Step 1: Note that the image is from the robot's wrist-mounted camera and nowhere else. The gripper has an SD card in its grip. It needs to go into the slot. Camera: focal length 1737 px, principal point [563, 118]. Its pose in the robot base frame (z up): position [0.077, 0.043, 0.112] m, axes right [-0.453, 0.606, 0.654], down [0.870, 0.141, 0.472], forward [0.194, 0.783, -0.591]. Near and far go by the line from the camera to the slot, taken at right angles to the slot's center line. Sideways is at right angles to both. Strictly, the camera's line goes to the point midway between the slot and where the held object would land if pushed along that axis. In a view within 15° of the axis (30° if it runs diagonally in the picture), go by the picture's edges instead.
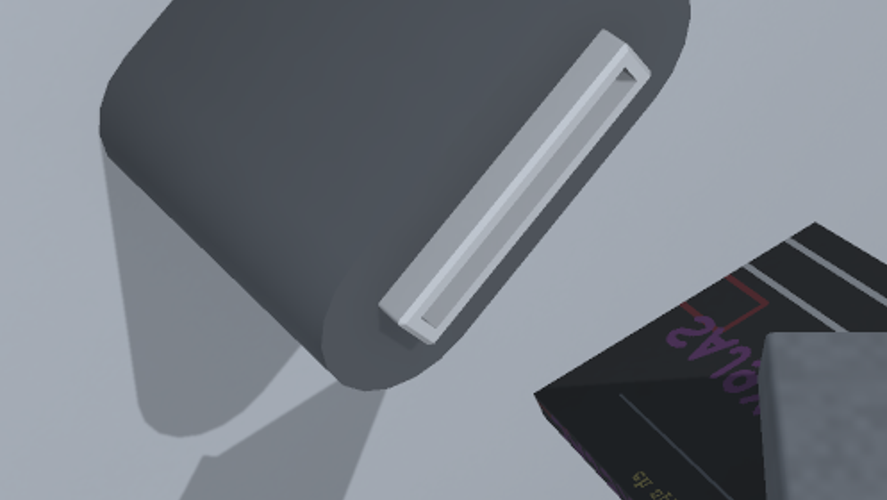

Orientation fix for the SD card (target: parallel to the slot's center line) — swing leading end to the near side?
Yes
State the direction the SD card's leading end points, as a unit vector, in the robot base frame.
[0.12, 0.42, -0.90]
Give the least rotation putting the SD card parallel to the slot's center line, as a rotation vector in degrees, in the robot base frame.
[-25, 7, 0]
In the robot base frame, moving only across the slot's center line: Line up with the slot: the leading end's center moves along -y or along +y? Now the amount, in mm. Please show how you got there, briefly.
Move toward the bottom of the picture ≈ -0.1 mm, along [0.95, -0.30, 0.00]
Move to the far side ≈ -1.4 mm, along [0.30, 0.95, 0.00]
y: -0.1 × -0.3 + -1.4 × 0.95 = -1.3 mm
=> -y, 1.3 mm
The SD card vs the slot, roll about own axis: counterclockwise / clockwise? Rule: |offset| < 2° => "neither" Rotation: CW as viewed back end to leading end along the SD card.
Clockwise
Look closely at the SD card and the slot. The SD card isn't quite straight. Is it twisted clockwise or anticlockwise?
clockwise
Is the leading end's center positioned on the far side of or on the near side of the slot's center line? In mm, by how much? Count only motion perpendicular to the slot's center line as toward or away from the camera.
Far side, 1.4 mm
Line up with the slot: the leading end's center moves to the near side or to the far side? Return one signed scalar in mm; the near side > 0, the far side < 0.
1.4
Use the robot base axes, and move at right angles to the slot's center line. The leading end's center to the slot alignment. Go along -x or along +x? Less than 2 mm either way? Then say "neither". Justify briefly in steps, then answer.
Move toward the bottom of the picture ≈ -0.1 mm, along [0.95, -0.30, 0.00]
Move to the far side ≈ -1.4 mm, along [0.30, 0.95, 0.00]
x: -0.1 × 0.95 + -1.4 × 0.3 = -0.5 mm
=> neither
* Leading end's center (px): [681, 316]
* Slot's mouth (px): [530, 197]
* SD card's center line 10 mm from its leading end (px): [749, 371]
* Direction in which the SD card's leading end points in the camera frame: [-0.39, -0.26, 0.88]
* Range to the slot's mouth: 13.2 cm
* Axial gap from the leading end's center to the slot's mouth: 15.7 mm
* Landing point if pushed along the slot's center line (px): [538, 205]
